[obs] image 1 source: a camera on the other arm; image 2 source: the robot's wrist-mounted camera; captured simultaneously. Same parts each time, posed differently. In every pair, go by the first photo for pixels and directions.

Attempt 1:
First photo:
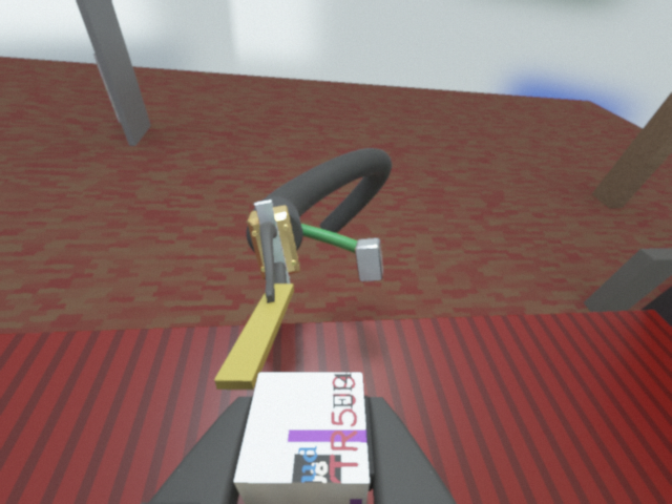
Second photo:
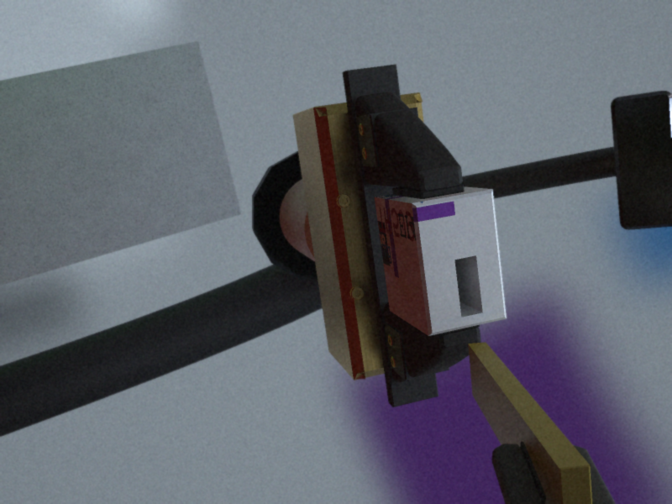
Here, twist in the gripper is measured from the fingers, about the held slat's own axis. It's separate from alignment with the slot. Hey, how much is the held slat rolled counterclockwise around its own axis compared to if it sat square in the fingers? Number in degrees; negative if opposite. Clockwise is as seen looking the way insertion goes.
6
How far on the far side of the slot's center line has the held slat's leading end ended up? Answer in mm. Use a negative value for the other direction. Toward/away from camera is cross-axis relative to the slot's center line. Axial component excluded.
6.3
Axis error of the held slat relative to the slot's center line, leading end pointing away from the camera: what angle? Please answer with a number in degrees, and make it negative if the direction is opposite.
-13

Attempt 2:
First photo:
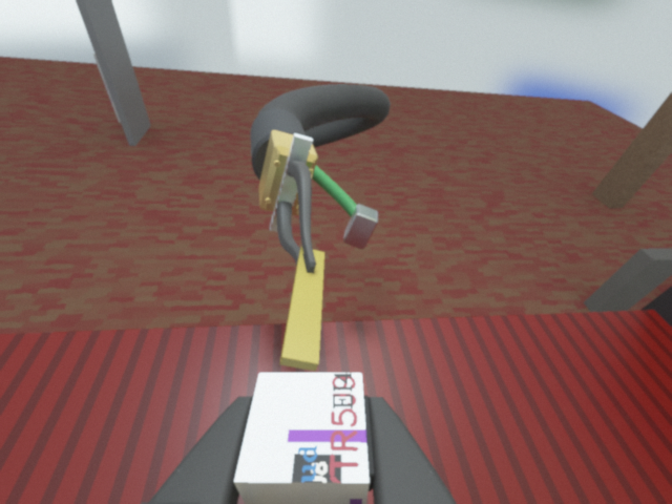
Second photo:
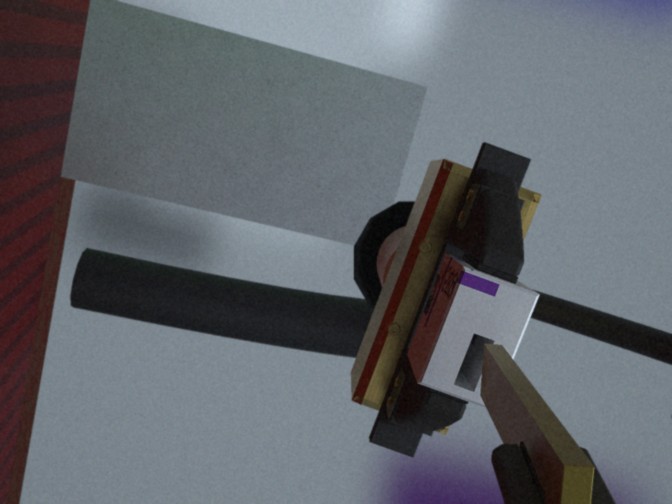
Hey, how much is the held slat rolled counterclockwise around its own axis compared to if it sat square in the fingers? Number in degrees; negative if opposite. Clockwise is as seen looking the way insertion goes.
-3
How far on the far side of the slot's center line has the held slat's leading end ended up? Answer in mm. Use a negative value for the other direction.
-3.2
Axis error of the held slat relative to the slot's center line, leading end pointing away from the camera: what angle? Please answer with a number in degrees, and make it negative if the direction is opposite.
-3
